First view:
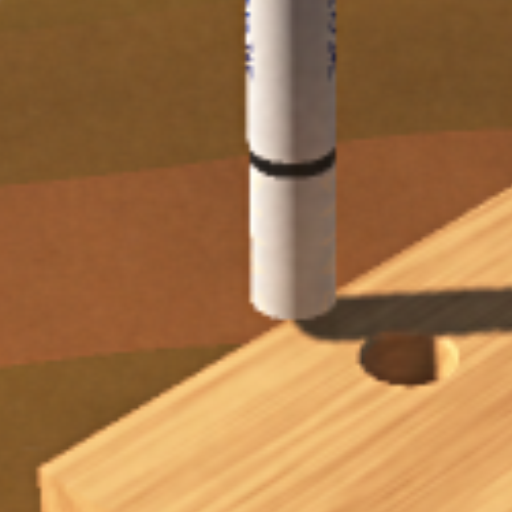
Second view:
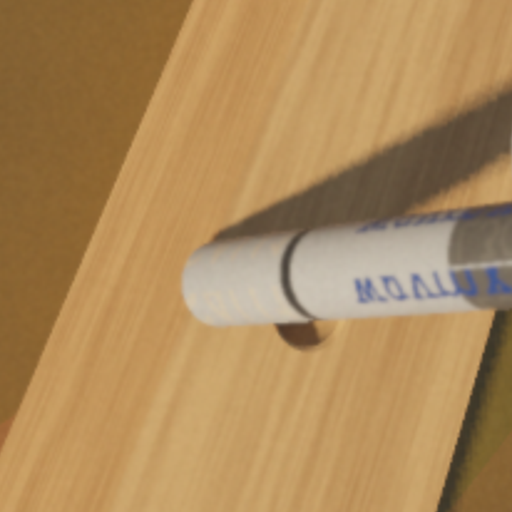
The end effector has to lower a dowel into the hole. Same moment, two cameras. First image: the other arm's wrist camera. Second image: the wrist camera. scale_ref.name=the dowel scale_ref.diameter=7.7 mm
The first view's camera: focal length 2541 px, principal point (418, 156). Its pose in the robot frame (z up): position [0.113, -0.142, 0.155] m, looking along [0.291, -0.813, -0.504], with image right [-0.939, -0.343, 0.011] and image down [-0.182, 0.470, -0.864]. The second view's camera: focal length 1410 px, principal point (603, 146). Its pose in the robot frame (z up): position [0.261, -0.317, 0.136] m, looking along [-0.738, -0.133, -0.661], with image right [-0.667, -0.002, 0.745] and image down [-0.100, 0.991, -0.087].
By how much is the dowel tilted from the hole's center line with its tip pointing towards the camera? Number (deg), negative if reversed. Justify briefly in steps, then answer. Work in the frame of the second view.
If it were straight, the dowel would be seen about 33° from end-on
It's seen about 33° from end-on
Its back end leans 33 - 33 = 0°
=> 0
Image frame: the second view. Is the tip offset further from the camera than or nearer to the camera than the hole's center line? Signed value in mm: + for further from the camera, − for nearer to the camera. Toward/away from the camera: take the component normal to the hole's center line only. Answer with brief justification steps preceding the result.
The second view: tip at (220, 283), hole at (310, 304)
The first view: tip at (294, 297), hole at (408, 356)
Let g be the gap along the axis, d the offset away from the second view's camera, and s the offset downward in the second view
s ≈ -2.2 mm
In the second view it looks -7.9 mm out along the axis: 0.59 g + 0.8 d + 0.01 s = -7.9
In the first view it looks 5.3 mm out along the axis: 0.82 g - 0.17 d - 0.55 s = 5.3
Solving: g = 2.6 mm, d = -11.7 mm
=> -11.7
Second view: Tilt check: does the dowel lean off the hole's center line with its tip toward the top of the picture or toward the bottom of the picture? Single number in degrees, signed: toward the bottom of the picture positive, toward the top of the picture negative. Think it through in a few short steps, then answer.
Tip at (220, 283)
30 mm back along its center line: (441, 261)
If it were straight, that would be at (444, 274)
The difference has a component of 12.8 px toward the top of the picture
At about 13.27 px/mm, that's 12.8 / 13.27 = 1.0 mm
Its back end leans asin(1.0 / 30) = 2° that way, so its tip points toward the bottom of the picture
=> +2
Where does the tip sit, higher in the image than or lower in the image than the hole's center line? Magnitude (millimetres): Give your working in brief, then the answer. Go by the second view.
Tip at (220, 283), hole at (310, 304)
Gap along the axis ≈ 2.6 mm
Pushed straight in, it lands at (204, 284)
Its miss has a component of 23.5 px toward the top of the picture
Scale that way ≈ 10.7 px/mm
Offset = 23.5 / 10.7 = 2.2 mm
=> Higher, 2.2 mm
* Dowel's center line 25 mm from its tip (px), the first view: (291, 52)
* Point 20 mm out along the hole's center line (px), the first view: (410, 165)
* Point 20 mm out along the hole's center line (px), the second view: (448, 301)
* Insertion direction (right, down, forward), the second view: [-0.75, 0.09, 0.66]
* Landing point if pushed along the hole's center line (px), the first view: (294, 321)
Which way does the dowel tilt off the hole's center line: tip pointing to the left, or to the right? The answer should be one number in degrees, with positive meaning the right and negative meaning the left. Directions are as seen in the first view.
0
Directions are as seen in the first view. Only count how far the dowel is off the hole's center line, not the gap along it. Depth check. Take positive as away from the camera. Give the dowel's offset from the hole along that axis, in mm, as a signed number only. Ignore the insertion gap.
+5.8
